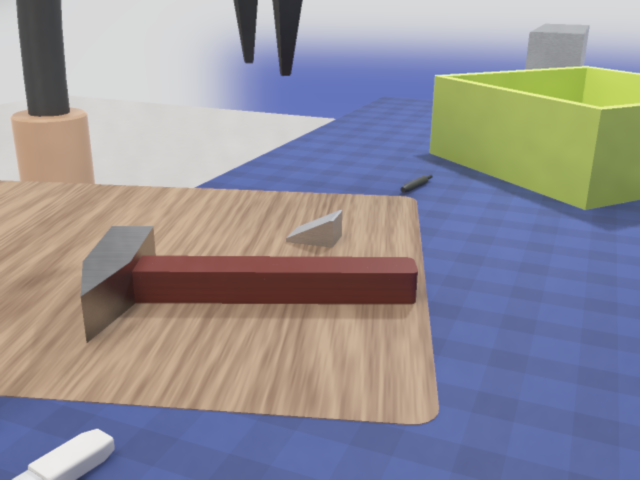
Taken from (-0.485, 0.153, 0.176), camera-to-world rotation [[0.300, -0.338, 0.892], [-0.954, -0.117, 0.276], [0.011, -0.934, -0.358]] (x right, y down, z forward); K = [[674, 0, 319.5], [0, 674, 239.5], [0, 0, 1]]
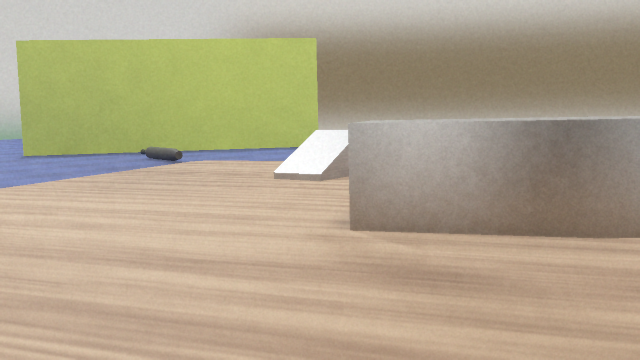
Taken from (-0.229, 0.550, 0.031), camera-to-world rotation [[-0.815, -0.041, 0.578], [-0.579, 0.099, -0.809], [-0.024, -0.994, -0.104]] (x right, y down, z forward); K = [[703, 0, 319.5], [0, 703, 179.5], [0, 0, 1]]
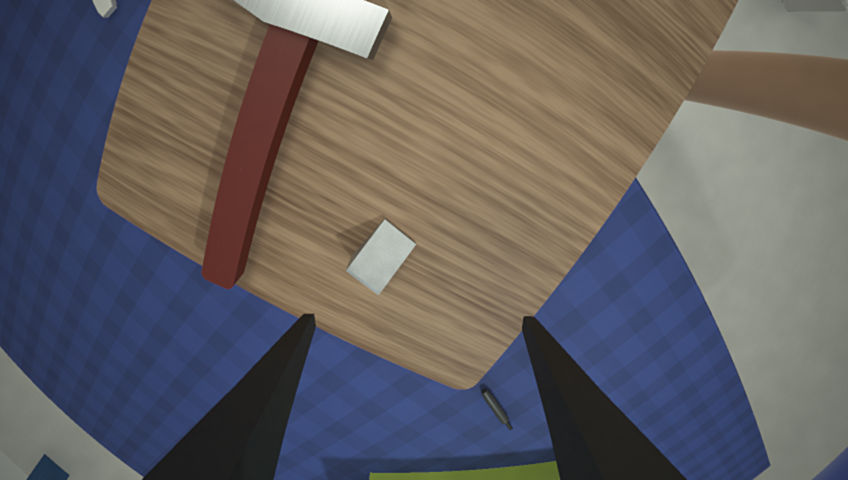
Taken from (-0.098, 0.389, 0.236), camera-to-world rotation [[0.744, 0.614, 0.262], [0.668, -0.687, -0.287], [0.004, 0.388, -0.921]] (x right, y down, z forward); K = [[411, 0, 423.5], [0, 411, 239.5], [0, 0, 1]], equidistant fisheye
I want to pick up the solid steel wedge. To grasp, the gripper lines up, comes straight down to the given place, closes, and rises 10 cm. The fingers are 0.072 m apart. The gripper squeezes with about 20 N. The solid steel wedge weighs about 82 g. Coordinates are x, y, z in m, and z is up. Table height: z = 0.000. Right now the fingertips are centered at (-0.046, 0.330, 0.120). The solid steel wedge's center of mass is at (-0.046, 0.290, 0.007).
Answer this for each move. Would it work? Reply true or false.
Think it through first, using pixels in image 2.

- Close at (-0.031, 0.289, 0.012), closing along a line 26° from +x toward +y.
Open fingertips: (226, 150) and (378, 148)
Their height above the table: 0.012 m
Way in: clear.
The fingers overlap it by 0.008 m from their tips.
Width at the pads: 0.026 m
Once gripped, the pads press on it about 5° from head-on.
Weight: about 82 g
Center of mass: (325, 159), 0.009 m horizontally from the middle of where it's gripped
The pads can hold that.
Answer: true
